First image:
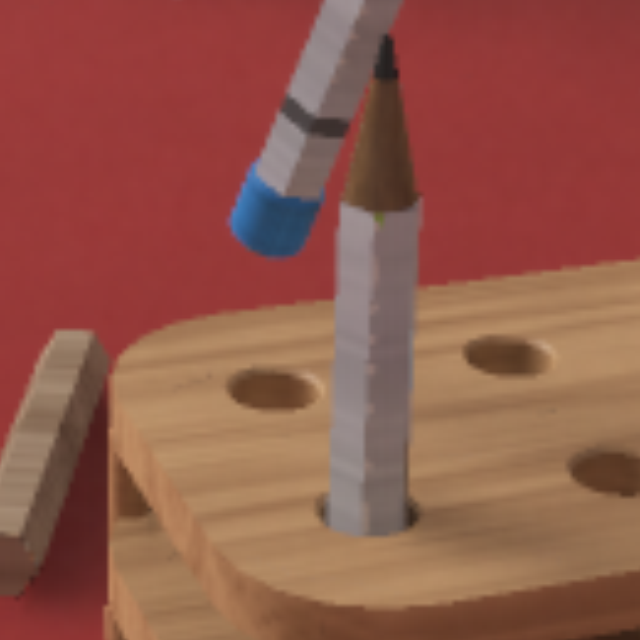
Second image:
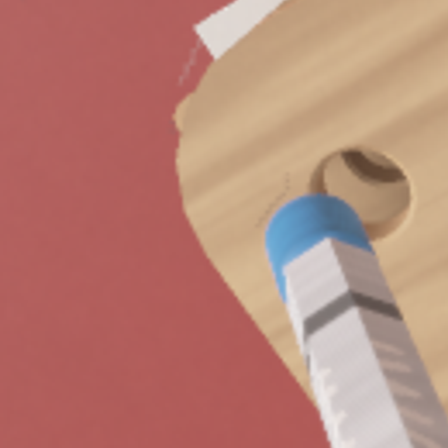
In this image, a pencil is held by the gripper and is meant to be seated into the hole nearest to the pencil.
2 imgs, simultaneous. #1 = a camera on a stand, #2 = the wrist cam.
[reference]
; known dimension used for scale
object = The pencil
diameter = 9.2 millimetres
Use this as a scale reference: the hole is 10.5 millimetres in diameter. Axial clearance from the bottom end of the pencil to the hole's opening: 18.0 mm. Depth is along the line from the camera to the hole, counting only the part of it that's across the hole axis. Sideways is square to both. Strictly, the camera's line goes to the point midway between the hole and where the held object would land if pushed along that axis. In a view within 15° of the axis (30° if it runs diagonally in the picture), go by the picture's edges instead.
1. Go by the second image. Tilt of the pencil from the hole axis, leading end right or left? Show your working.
Leading end at (312, 232)
30 mm back along its center line: (382, 415)
If it were straight, that would be at (242, 366)
The difference has a component of 148.0 px right
At about 13.35 px/mm, that's 148.0 / 13.35 = 11.1 mm
Its rear end leans asin(11.1 / 30) = 22° that way, so its leading end points left
So: left
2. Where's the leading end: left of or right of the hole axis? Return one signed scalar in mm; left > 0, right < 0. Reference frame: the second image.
+2.9
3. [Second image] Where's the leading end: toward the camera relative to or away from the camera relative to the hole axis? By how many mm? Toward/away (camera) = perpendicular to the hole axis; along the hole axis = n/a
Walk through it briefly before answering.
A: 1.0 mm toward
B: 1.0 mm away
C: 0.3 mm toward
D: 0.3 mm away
The second image: leading end at (312, 232), hole at (362, 197)
The first image: leading end at (264, 237), hole at (274, 388)
Let g be the gap along the axis, d the offset away from the second image's camera, and s the offset to the right in the second image
s ≈ -2.9 mm
In the second image it looks 4.9 mm out along the axis: 0.33 g + 0.94 d + 0.03 s = 4.9
In the first image it looks 17.2 mm out along the axis: 0.89 g - 0.36 d - 0.27 s = 17.2
Solving: g = 18.0 mm, d = -1.0 mm
So: A
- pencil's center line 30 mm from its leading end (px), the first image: (349, 34)
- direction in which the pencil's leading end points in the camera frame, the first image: [-0.33, 0.82, 0.48]
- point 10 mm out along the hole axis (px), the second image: (348, 227)
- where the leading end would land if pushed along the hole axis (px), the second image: (341, 177)
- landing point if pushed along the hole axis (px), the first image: (260, 377)
